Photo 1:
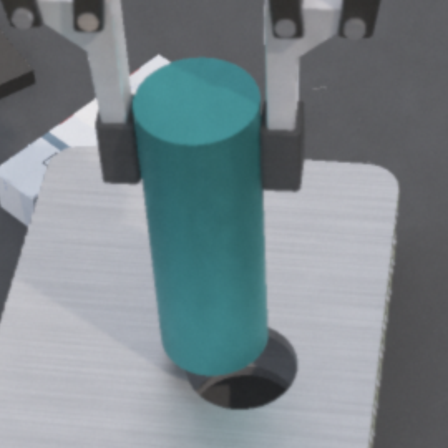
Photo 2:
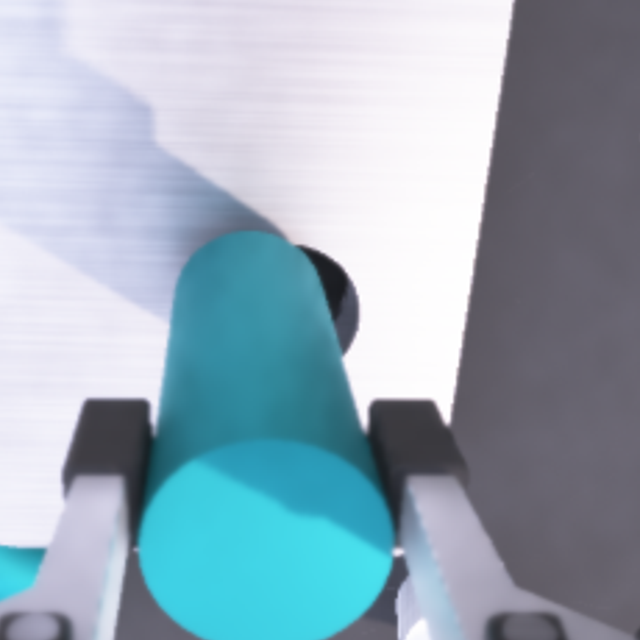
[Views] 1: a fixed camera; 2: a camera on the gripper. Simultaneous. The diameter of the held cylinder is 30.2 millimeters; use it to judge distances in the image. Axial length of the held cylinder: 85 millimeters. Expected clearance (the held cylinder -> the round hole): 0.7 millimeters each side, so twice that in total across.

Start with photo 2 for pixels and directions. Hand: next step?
Shift the held cylinder 7 mm right and 6 mm away from the camera. Then guide it straight in.
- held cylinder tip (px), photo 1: (214, 333)
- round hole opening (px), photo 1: (241, 365)
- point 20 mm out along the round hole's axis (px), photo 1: (239, 318)
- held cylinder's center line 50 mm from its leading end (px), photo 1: (204, 206)
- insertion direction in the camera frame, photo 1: [0.07, 0.58, 0.81]
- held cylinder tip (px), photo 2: (248, 304)
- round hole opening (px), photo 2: (285, 316)
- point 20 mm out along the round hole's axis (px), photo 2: (291, 354)
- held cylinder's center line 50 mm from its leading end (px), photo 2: (256, 416)
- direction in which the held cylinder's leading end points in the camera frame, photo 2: [0.00, -0.43, 0.90]
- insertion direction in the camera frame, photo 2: [0.00, -0.43, 0.90]
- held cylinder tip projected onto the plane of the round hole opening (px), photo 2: (247, 292)
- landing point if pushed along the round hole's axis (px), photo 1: (215, 348)

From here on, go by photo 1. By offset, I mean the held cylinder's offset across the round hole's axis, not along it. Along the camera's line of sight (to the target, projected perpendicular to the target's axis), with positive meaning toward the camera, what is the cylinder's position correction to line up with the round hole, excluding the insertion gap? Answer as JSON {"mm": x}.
{"mm": 7}
